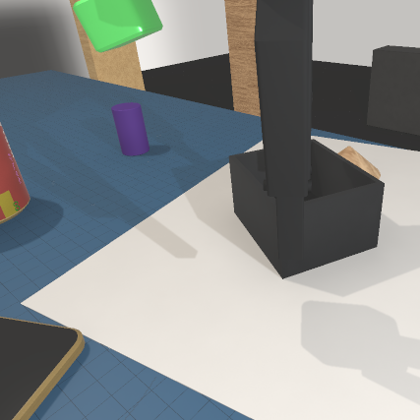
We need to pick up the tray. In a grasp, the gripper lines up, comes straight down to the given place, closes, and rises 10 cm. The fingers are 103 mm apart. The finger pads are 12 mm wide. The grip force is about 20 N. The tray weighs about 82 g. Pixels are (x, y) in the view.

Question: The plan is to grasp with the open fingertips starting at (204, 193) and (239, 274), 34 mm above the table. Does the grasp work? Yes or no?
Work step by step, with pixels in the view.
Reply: Way in: clear.
Between the pads: nothing. They close 21 mm to the side of it.
Answer: No
